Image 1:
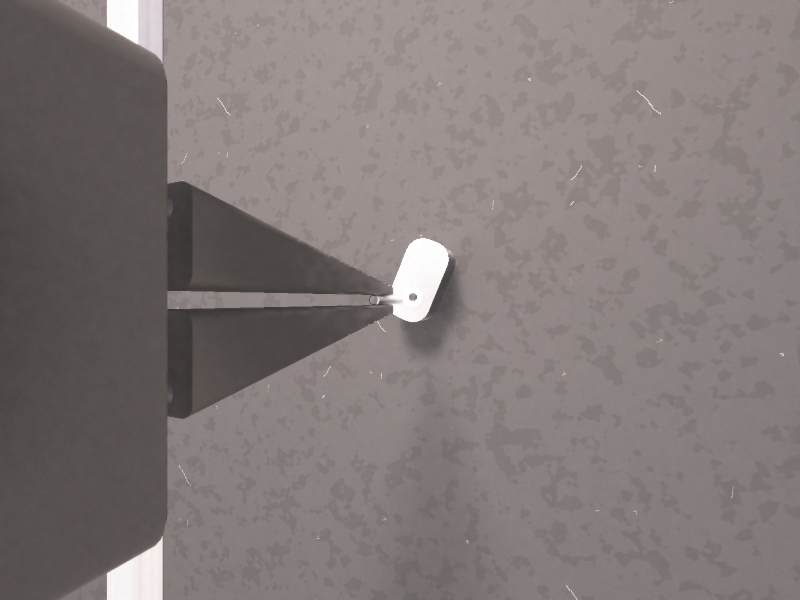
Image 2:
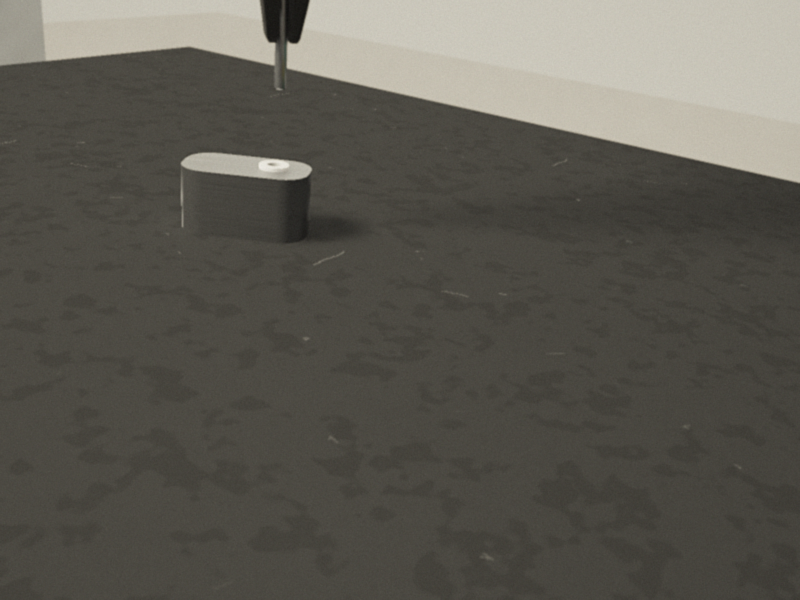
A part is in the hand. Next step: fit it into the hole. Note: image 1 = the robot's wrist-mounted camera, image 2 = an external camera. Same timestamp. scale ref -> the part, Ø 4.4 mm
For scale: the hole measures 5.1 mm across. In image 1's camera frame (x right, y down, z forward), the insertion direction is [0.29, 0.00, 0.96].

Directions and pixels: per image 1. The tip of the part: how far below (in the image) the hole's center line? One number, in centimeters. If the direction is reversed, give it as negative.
0.15

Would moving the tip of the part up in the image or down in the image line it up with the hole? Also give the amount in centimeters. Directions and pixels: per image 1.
0.15 cm up
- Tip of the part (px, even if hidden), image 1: x=399, y=299
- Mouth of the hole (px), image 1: x=412, y=297
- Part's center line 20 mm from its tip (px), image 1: x=386, y=299
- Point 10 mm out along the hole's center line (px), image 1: x=407, y=297
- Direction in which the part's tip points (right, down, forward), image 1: [0.29, 0.00, 0.96]
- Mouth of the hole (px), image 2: x=273, y=164
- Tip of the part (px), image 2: x=280, y=88
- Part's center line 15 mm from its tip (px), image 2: x=281, y=45
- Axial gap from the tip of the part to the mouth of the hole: 2.73 cm
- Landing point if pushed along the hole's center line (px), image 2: x=277, y=163
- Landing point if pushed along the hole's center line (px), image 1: x=413, y=299
